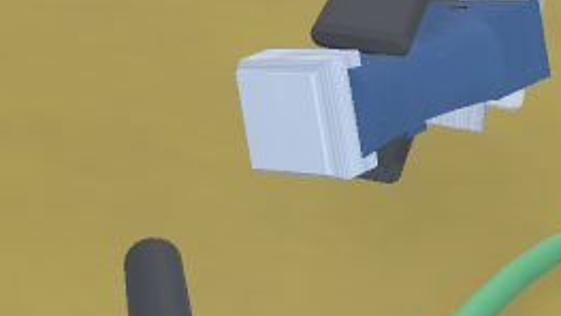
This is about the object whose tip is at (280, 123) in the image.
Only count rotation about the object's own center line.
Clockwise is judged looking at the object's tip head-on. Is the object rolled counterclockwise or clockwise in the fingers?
Counterclockwise
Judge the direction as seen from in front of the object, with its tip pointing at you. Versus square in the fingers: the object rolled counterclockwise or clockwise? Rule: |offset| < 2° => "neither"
Counterclockwise
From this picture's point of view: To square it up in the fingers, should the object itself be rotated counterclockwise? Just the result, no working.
No
